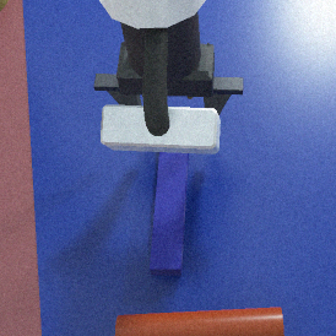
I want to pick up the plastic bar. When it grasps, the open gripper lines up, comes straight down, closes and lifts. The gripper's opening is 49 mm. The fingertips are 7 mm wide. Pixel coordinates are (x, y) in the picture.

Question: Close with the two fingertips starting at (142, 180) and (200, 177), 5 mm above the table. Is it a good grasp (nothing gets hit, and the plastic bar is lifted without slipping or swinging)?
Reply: Yes
